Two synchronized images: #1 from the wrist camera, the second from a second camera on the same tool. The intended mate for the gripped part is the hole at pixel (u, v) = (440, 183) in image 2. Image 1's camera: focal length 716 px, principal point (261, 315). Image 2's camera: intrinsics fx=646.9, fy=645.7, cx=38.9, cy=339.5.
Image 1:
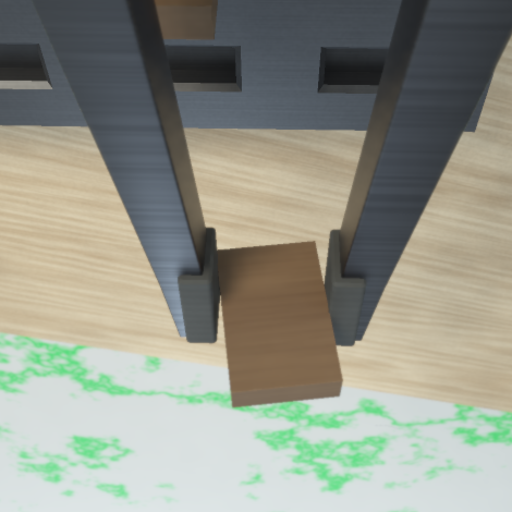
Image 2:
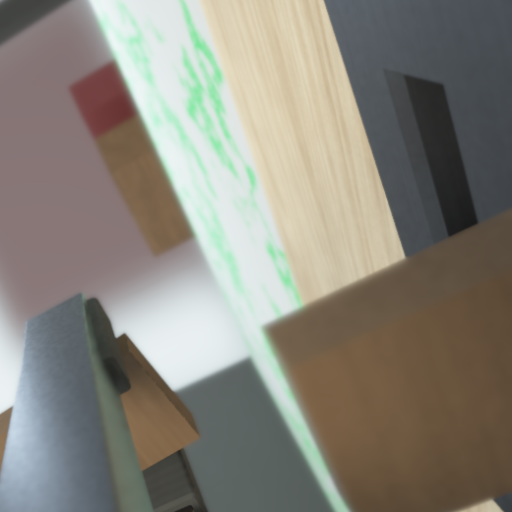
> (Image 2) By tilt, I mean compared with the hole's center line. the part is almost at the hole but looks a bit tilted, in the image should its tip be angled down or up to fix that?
its tip should be angled down.
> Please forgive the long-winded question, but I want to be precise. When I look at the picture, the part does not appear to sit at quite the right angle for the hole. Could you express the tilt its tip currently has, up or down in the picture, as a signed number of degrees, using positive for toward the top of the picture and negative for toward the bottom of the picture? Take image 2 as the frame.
+7°
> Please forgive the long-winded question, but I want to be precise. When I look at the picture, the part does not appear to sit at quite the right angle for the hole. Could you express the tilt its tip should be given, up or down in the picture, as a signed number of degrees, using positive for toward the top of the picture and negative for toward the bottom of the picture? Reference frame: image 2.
-7°
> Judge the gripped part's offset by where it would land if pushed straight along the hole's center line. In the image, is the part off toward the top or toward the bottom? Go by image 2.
Bottom
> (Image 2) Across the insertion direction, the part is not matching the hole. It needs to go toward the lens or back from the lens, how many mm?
Toward the lens, 20 mm.
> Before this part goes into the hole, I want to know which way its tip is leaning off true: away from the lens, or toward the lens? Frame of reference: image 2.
Toward the lens
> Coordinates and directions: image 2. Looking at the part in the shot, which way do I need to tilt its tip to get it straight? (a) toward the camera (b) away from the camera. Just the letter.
b
